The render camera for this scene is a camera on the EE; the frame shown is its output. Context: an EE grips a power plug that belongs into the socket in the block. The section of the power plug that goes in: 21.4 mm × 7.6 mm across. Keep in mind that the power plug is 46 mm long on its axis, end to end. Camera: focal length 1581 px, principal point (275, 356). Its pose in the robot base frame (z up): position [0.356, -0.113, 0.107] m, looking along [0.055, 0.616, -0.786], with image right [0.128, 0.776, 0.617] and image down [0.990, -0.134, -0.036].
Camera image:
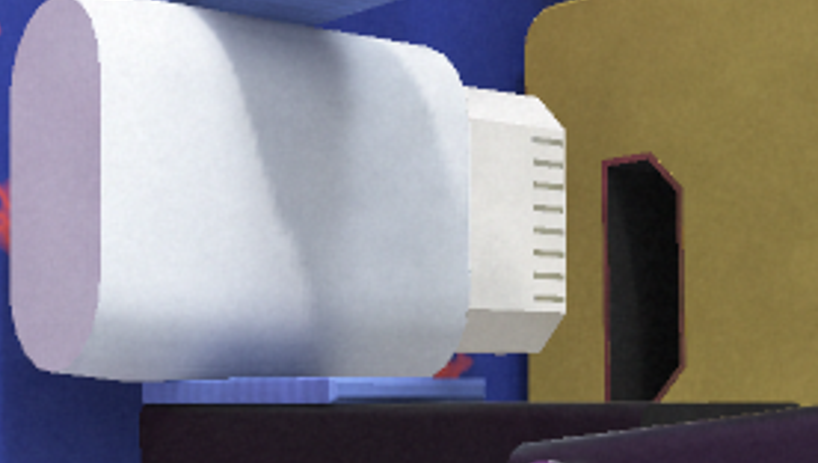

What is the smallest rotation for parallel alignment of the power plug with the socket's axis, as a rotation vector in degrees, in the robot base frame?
[-2, 0, 0]
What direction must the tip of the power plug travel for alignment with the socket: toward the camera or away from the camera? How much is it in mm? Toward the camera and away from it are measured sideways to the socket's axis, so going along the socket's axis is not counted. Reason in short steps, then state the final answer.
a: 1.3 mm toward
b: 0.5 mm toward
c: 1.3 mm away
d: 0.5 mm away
Leading end at (534, 225), socket at (643, 281)
Gap along the axis ≈ 13.3 mm
Pushed straight in, it lands at (636, 236)
Its miss has a component of 11.7 px away from the camera
Scale that way ≈ 8.9 px/mm
Offset = 11.7 / 8.9 = 1.3 mm
So: a
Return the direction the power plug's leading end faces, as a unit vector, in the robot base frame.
[0.15, 0.99, 0.03]
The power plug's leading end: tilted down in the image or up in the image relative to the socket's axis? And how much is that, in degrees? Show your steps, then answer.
Leading end at (534, 225)
30 mm back along its center line: (243, 200)
If it were straight, that would be at (251, 196)
The difference has a component of 4.3 px down in the image
At about 13.81 px/mm, that's 4.3 / 13.81 = 0.3 mm
Its back end leans asin(0.3 / 30) = 1° that way, so its leading end points up in the image
So: 1° up
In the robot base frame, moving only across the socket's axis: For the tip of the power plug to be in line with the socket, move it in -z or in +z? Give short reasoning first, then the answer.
Move down in the image ≈ 3.9 mm, along [0.98, -0.15, -0.15]
Move away from the camera ≈ -1.3 mm, along [-0.15, 0.02, -0.99]
z: 3.9 × -0.15 + -1.3 × -0.99 = 0.7 mm
So: +z
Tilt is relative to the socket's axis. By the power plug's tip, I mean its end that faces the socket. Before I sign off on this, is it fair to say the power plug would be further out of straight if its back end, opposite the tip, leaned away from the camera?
Yes
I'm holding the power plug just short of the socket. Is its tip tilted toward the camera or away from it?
Toward the camera.
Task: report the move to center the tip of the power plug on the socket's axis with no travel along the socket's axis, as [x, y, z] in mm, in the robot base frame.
[4.0, -0.6, 0.7]
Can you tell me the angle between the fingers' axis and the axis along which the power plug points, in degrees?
90
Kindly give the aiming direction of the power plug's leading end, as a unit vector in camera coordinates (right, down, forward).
[0.81, 0.01, 0.59]
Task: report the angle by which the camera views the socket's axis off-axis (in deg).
39
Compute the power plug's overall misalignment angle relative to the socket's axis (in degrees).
2
